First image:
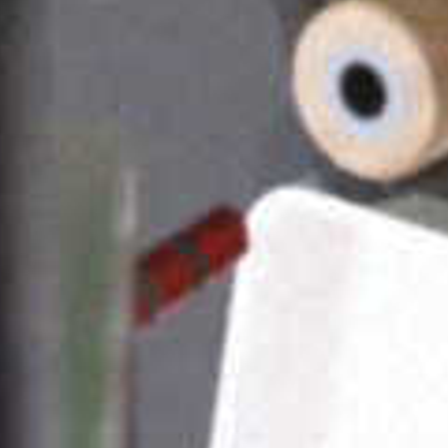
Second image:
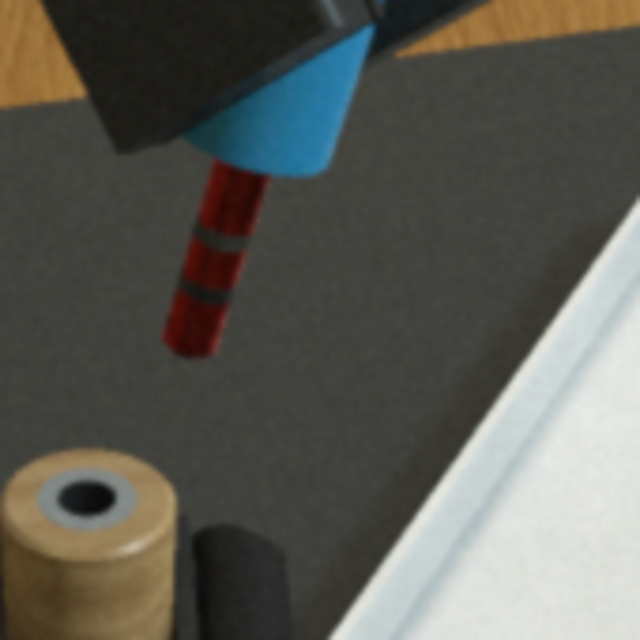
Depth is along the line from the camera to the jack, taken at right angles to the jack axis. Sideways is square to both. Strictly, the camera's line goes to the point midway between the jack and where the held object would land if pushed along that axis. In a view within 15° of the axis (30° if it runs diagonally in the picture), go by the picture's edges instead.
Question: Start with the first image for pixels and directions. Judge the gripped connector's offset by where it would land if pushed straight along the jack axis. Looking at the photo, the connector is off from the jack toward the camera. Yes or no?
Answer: No
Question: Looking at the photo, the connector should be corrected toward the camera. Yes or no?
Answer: Yes
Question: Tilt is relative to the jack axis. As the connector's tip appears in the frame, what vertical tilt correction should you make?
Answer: Tip tilted down
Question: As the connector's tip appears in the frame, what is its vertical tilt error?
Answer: Tip tilted up
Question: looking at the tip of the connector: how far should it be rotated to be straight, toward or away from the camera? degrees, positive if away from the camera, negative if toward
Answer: +14°
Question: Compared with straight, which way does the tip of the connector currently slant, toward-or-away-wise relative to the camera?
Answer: Toward the camera
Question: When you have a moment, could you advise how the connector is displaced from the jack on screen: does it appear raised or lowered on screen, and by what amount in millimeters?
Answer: Lowered, 3.8 mm
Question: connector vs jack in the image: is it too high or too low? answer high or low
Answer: low
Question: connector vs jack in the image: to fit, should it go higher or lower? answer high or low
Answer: high
